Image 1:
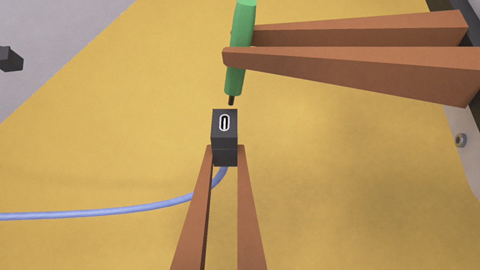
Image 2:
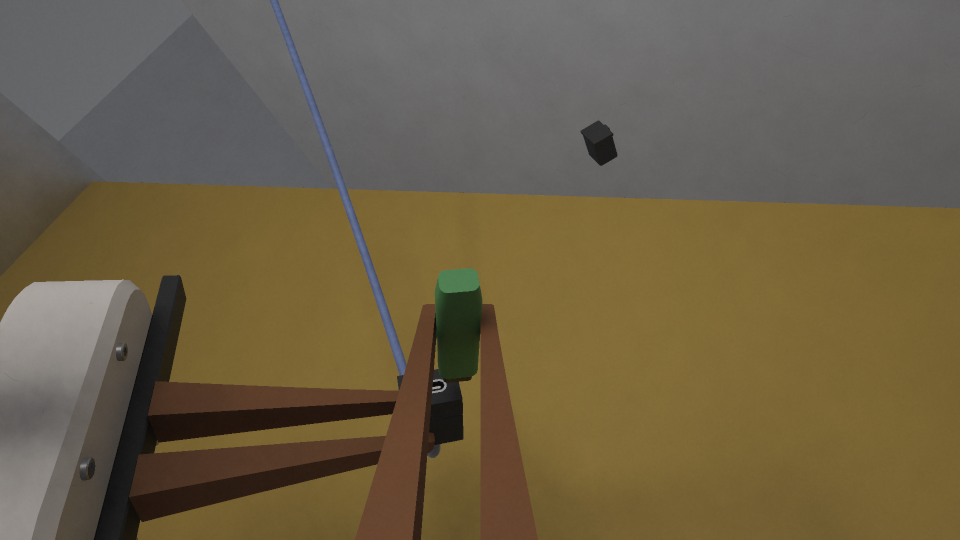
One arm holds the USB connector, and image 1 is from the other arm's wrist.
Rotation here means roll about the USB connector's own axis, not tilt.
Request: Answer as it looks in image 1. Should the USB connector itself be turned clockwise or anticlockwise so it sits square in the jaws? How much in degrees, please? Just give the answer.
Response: 8° clockwise

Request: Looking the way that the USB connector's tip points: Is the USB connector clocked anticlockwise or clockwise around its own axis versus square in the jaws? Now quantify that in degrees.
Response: 8° anticlockwise

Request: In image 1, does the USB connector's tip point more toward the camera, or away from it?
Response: Away

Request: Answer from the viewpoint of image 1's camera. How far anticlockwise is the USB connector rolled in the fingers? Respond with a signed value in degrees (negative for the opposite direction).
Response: +8
